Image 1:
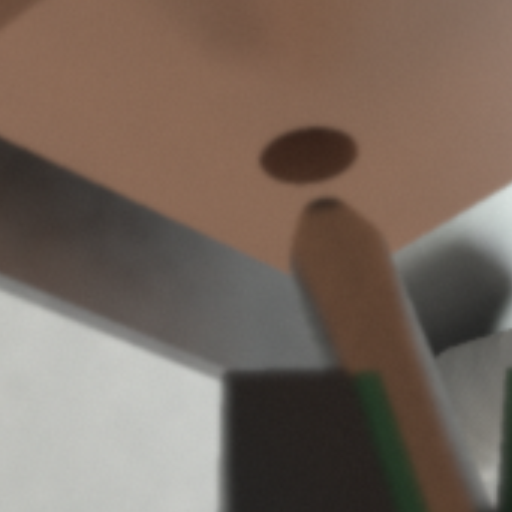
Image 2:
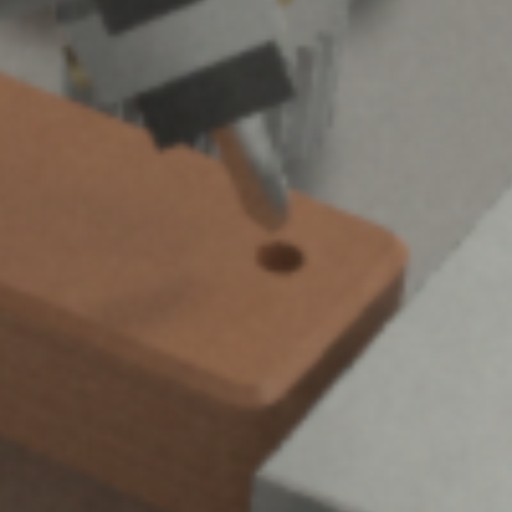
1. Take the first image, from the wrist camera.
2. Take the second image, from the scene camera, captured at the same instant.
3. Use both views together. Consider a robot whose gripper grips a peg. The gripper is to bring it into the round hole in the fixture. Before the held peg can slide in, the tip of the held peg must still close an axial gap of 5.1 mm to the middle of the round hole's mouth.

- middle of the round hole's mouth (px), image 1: [308, 156]
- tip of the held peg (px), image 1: [326, 222]
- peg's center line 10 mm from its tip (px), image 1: [366, 336]
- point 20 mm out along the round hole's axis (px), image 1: [378, 494]
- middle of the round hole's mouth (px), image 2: [279, 257]
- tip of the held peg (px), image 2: [275, 221]
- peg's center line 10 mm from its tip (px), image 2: [248, 157]
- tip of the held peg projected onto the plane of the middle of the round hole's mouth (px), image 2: [270, 258]
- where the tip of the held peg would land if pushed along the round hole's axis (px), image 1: [309, 145]

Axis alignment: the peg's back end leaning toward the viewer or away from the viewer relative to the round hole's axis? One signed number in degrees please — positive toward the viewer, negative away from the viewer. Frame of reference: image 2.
8

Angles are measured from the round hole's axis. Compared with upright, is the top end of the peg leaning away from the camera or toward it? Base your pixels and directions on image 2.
toward

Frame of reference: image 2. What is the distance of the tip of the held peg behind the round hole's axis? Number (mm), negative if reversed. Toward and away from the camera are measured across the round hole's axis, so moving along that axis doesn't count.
-0.4

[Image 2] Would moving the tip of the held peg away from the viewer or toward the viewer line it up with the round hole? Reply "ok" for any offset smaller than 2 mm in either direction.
ok

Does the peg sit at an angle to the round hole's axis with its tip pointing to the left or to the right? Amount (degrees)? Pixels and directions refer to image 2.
23° right

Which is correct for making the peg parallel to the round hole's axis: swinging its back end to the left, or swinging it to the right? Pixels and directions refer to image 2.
right
